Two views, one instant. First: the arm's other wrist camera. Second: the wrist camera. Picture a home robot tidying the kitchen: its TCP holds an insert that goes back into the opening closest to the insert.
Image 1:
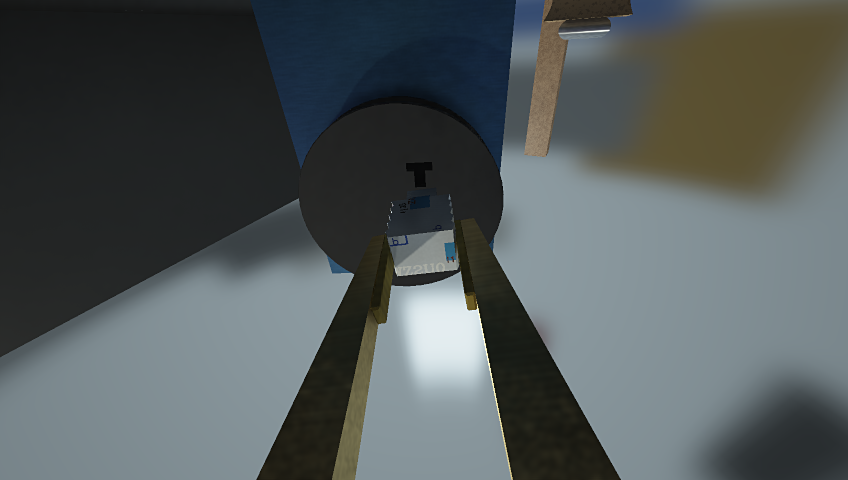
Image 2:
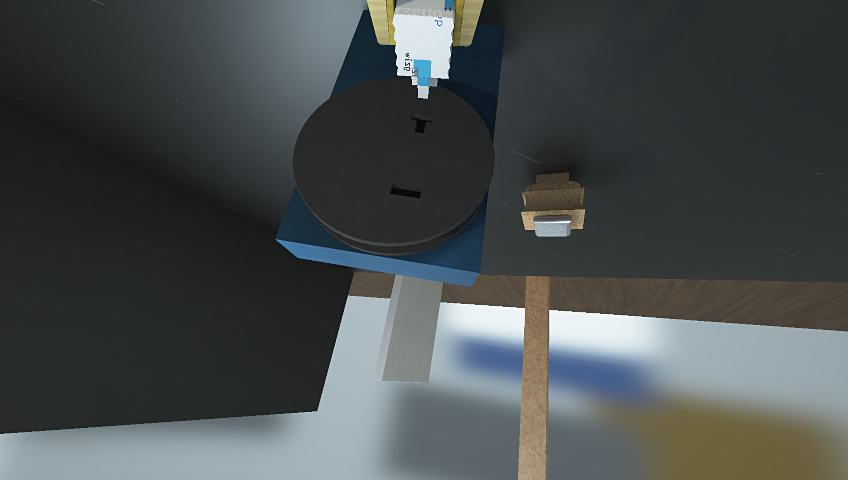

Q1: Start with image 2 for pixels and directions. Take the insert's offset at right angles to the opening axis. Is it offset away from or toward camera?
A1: Toward
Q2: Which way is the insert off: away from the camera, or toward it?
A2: toward
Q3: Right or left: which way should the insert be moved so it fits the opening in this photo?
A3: left
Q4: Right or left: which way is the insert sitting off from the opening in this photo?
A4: right
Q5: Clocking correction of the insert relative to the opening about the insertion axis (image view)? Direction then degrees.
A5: CW 5 deg
